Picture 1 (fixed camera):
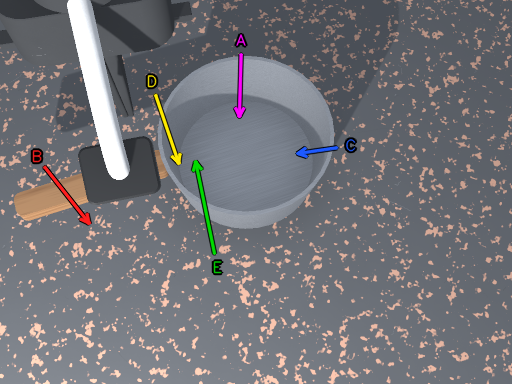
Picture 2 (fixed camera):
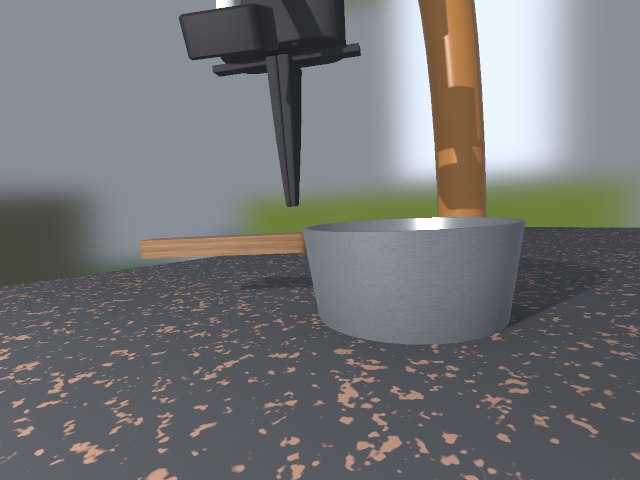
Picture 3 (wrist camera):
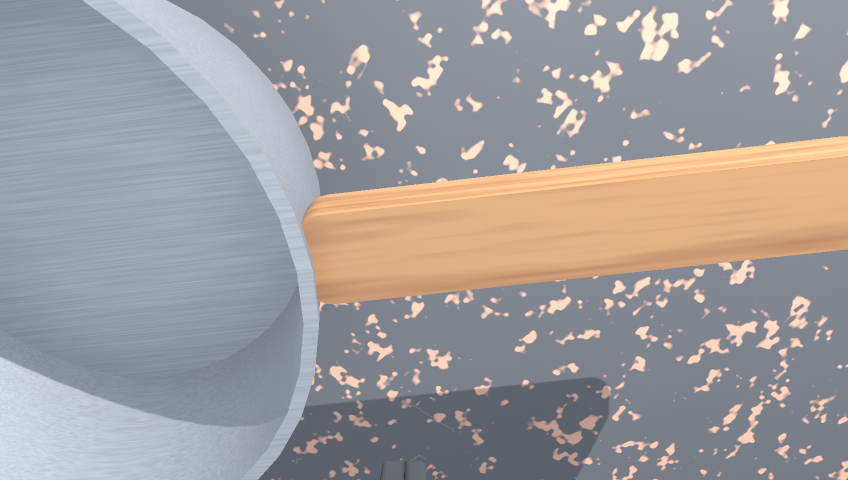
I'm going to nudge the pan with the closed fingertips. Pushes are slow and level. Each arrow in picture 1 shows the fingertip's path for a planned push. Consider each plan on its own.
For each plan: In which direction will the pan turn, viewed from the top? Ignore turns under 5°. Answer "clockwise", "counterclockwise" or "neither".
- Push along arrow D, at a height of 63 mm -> counterclockwise
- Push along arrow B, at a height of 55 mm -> counterclockwise
